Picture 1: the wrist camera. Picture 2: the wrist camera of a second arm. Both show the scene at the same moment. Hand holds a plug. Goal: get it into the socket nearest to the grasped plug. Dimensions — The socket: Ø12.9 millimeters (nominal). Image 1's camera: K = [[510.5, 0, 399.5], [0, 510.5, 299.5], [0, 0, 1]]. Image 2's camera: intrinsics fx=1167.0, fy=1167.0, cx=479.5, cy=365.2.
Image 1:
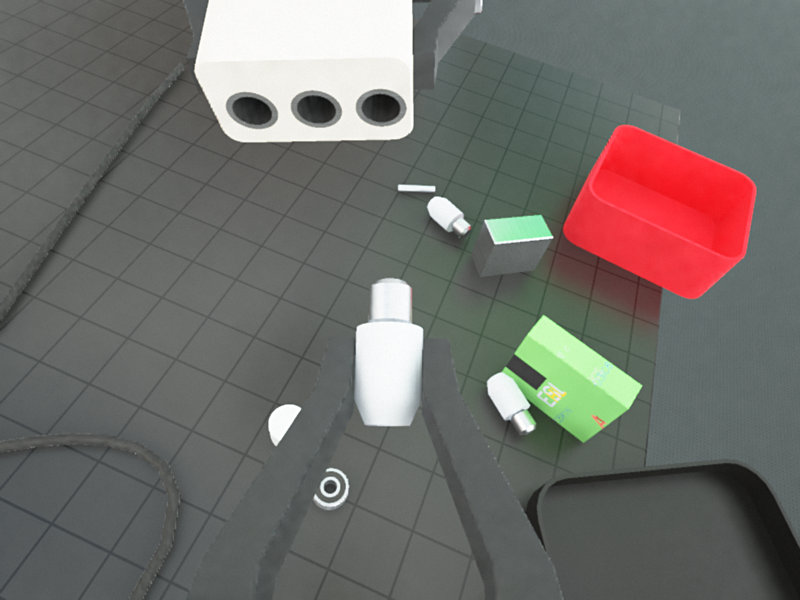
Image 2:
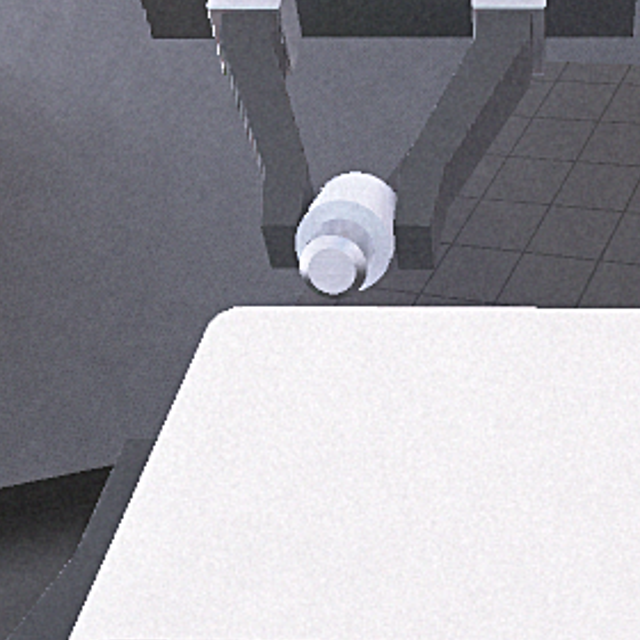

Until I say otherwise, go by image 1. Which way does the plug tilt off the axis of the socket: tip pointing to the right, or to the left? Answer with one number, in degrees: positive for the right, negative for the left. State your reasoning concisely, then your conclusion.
Tip at (390, 283)
30 mm back along its center line: (388, 385)
If it were straight, that would be at (390, 382)
The difference has a component of 1.5 px to the left
At about 3.62 px/mm, that's 1.5 / 3.62 = 0.4 mm
Its tail end leans asin(0.4 / 30) = 1° that way, so its tip points to the right
Answer: 1
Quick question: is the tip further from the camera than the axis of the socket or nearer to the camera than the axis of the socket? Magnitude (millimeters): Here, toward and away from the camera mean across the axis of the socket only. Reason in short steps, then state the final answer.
Image 1: tip at (390, 283), socket at (381, 108)
Image 2: tip at (331, 271), socket at (293, 437)
Let g be the gap along the axis, d the offset away from image 1's camera, and s the offset to the right in image 1
s ≈ 3.8 mm
In image 1 it looks 48.2 mm out along the axis: 0.72 g + 0.69 d - 0.01 s = 48.2
In image 2 it looks 31.4 mm out along the axis: 0.6 g - 0.74 d - 0.29 s = 31.4
Solving: g = 61.4 mm, d = 5.9 mm
Answer: Further, 5.9 mm
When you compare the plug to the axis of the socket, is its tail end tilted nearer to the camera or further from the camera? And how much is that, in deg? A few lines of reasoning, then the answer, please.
If it were straight, the plug would be seen about 65° from end-on
It's seen about 73° from end-on
Its tail end leans 73 - 65 = 8° further from the camera, so its tip points nearer to the camera
Answer: Further, 8°
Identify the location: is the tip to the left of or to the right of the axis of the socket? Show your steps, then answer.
Tip at (390, 283), socket at (381, 108)
Gap along the axis ≈ 61.2 mm
Pushed straight in, it lands at (392, 121)
Its miss has a component of 11.3 px to the right
Scale that way ≈ 2.96 px/mm
Offset = 11.3 / 2.96 = 3.8 mm
Answer: Right
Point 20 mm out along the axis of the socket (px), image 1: (380, 157)
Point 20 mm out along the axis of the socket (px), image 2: (314, 360)
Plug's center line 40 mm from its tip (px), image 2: (362, 207)
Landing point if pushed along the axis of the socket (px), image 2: (273, 473)
